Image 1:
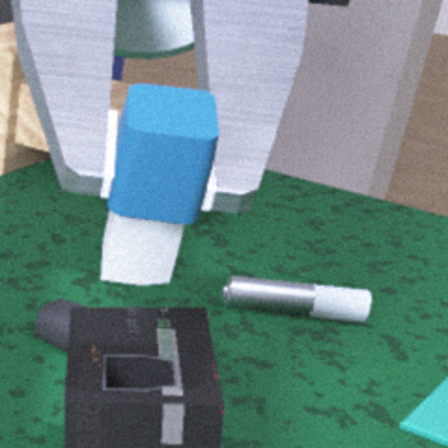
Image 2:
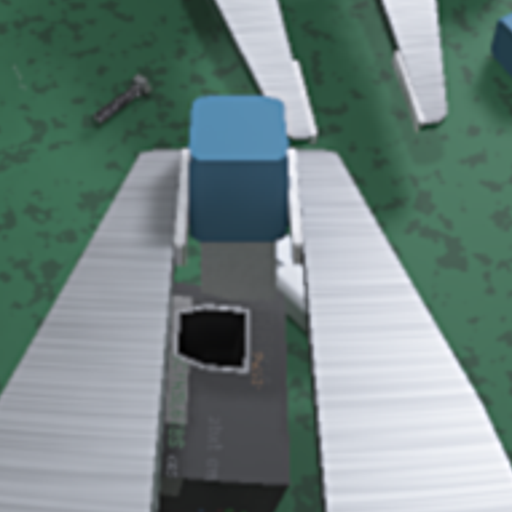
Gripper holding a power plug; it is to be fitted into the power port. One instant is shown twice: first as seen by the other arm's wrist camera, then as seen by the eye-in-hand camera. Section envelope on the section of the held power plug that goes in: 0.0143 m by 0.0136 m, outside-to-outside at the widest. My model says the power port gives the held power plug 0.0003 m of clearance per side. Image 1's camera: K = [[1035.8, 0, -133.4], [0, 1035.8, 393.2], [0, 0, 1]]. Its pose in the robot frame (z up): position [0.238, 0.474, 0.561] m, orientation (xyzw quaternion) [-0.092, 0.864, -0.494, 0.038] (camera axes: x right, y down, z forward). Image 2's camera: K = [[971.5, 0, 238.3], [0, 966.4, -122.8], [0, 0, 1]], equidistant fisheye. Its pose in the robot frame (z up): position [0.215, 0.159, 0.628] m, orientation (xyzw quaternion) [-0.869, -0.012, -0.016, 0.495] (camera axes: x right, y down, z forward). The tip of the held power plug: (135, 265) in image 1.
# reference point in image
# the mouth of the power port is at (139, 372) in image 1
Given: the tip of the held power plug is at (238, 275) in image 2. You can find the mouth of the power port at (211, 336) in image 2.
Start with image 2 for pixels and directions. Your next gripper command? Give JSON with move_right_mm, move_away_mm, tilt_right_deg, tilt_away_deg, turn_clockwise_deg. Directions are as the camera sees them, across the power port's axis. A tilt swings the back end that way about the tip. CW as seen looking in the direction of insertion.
{"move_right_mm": -1.8, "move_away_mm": 0.7, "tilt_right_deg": 11, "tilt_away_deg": -9, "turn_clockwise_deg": -1}
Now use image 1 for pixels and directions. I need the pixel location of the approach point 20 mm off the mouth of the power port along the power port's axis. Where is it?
(142, 288)
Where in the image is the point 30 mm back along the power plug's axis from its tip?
(166, 133)
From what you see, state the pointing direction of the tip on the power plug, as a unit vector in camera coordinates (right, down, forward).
[-0.03, 0.74, 0.67]
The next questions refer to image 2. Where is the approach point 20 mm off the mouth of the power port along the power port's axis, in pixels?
(226, 284)
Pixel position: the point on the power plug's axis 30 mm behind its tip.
(238, 149)
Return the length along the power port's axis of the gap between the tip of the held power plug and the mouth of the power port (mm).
24.8 mm
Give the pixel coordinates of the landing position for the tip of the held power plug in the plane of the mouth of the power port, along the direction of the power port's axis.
(219, 341)
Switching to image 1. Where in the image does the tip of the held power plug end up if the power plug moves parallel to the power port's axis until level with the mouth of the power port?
(131, 370)
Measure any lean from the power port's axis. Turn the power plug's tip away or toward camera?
toward
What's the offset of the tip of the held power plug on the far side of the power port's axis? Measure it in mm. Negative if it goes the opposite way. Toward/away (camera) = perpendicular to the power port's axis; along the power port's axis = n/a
1.0
